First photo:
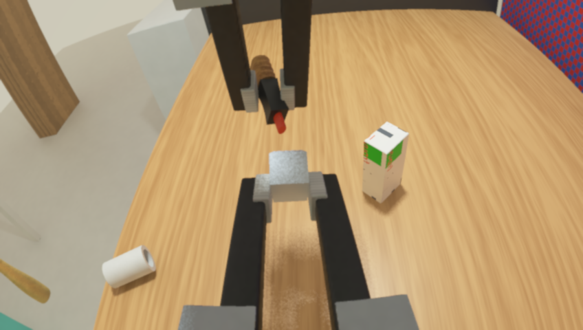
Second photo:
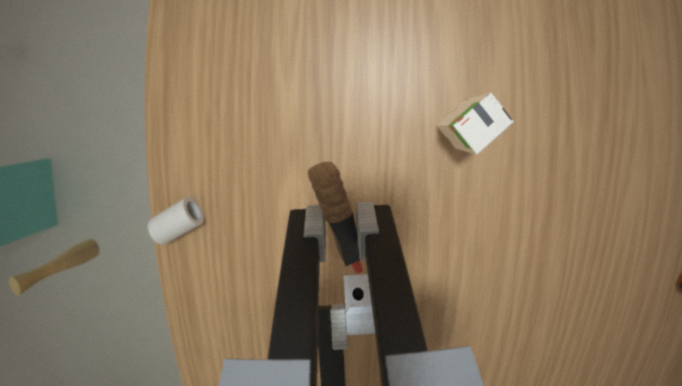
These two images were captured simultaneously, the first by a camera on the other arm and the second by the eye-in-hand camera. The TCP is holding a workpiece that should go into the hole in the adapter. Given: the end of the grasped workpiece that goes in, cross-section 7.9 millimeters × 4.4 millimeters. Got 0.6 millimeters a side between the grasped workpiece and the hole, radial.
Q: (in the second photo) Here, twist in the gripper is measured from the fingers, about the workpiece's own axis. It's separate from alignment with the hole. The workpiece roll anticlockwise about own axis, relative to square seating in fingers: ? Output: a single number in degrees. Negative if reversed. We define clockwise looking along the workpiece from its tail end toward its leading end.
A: 15
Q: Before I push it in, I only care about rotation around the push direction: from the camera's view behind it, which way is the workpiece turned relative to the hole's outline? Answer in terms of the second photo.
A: Counterclockwise
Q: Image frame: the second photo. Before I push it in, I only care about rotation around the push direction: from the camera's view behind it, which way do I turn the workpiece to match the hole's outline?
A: Clockwise
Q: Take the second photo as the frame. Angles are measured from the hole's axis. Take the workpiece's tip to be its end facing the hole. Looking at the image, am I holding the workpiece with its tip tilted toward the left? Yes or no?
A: No
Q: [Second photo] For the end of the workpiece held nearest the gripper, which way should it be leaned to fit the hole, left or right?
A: right
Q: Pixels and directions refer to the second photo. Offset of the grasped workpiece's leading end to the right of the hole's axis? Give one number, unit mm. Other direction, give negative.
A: 0
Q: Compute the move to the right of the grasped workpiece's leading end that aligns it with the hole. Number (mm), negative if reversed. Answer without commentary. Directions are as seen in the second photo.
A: 0
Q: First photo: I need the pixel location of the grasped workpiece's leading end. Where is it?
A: (282, 130)
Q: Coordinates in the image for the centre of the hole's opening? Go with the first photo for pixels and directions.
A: (283, 158)
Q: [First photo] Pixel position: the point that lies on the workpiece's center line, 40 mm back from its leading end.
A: (263, 75)
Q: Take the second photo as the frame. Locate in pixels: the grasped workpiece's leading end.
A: (357, 268)
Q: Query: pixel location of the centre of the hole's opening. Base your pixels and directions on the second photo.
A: (358, 293)
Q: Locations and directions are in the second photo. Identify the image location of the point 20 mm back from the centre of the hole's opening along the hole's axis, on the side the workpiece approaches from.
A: (357, 261)
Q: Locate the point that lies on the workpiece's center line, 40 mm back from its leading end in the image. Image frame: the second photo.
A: (330, 192)
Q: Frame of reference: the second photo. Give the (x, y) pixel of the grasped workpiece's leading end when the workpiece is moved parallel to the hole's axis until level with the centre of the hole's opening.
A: (358, 294)
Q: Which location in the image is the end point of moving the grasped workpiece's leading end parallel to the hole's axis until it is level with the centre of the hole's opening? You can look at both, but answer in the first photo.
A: (283, 158)
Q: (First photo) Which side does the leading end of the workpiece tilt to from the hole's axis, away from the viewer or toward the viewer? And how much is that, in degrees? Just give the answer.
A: toward, 1 degree
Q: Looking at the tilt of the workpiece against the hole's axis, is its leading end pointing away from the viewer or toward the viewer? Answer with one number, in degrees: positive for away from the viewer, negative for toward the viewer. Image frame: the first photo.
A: -1
